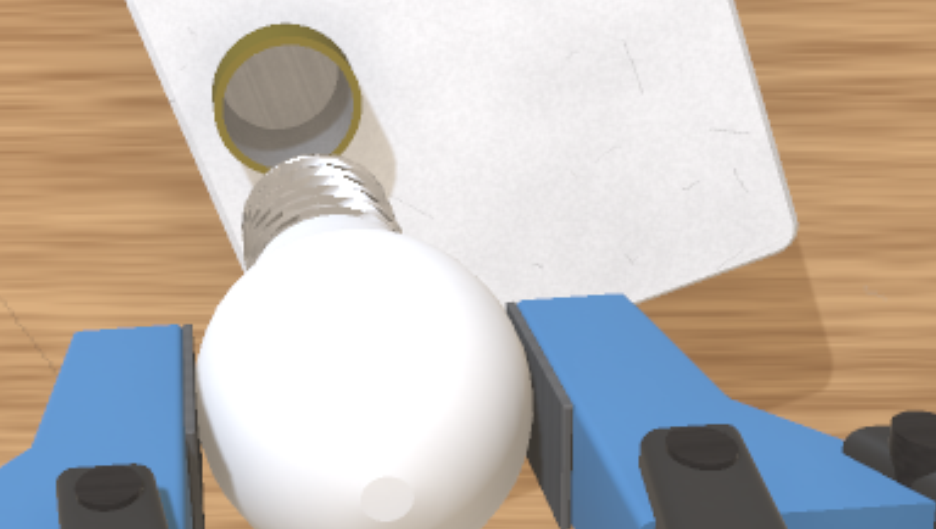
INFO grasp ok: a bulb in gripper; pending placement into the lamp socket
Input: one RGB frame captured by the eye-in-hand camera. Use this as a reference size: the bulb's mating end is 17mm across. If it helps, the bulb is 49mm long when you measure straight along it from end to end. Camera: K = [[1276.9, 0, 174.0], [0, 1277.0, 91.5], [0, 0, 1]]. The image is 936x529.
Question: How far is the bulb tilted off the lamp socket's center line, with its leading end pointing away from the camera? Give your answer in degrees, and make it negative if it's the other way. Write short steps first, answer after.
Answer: Leading end at (315, 220)
30 mm back along its center line: (351, 362)
If it were straight, that would be at (351, 353)
The difference has a component of 9.5 px away from the camera
At about 9.98 px/mm, that's 9.5 / 9.98 = 1.0 mm
Its tail end leans asin(1.0 / 30) = 2° that way, so its leading end points toward the camera
=> -2
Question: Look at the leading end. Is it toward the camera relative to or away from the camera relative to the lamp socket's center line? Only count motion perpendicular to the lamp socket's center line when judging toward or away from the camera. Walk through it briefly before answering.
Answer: Leading end at (315, 220), lamp socket at (287, 108)
Gap along the axis ≈ 34.6 mm
Pushed straight in, it lands at (288, 120)
Its miss has a component of 11.9 px away from the camera
Scale that way ≈ 6.91 px/mm
Offset = 11.9 / 6.91 = 1.7 mm
=> away
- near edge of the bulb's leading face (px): (298, 158)
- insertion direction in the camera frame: [0.00, -0.30, 0.95]
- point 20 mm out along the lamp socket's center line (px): (302, 159)
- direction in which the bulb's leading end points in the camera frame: [-0.01, -0.33, 0.94]
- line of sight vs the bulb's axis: 26°
